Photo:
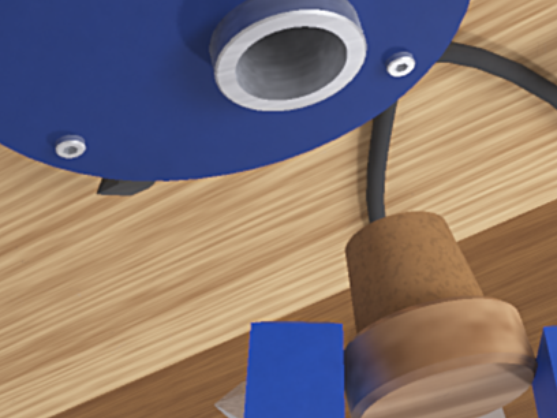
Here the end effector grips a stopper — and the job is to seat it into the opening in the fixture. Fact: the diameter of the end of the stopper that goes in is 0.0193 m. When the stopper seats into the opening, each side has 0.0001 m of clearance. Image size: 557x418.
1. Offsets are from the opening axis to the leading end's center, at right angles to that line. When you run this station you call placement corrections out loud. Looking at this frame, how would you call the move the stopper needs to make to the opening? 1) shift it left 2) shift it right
1
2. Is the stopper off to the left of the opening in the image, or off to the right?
It's off to the right.
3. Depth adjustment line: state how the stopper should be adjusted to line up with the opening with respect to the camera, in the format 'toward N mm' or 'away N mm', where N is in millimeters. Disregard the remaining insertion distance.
toward 6.9 mm
